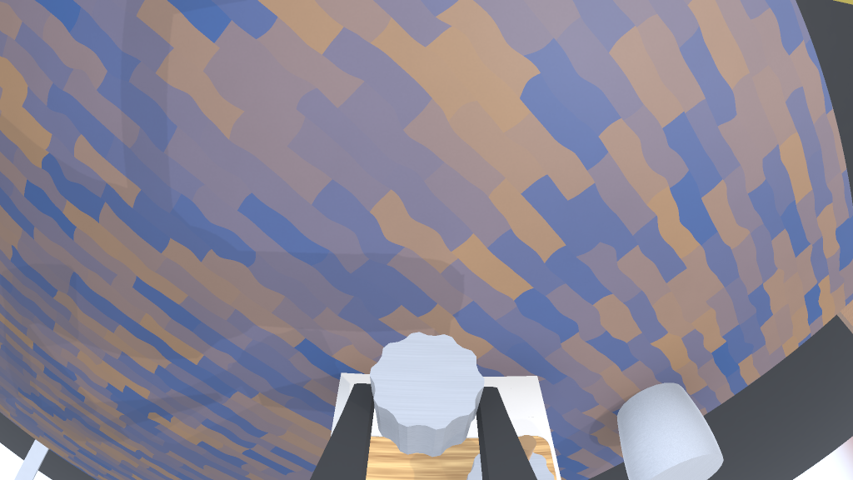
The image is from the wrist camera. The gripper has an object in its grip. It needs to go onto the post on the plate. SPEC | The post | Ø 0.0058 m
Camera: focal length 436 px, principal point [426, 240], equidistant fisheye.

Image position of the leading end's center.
[424, 411]
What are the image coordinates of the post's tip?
[527, 442]
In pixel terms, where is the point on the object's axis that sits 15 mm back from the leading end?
[426, 389]
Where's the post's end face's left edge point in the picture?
[518, 440]
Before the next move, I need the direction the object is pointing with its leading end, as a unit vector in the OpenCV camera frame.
[-0.03, 0.74, 0.67]
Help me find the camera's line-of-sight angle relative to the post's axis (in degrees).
34
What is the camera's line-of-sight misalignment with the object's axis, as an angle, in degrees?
26
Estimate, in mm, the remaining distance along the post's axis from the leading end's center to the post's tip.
2.8 mm
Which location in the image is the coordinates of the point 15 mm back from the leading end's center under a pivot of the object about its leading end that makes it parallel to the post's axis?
[427, 382]
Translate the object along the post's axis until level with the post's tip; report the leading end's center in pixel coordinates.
[424, 415]
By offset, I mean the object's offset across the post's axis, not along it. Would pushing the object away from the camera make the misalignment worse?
Yes
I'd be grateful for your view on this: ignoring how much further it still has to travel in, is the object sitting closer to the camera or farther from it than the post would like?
farther
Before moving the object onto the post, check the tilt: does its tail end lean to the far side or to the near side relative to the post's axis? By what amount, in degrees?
10° to the near side
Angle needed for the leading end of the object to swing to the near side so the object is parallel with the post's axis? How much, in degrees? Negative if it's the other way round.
+10
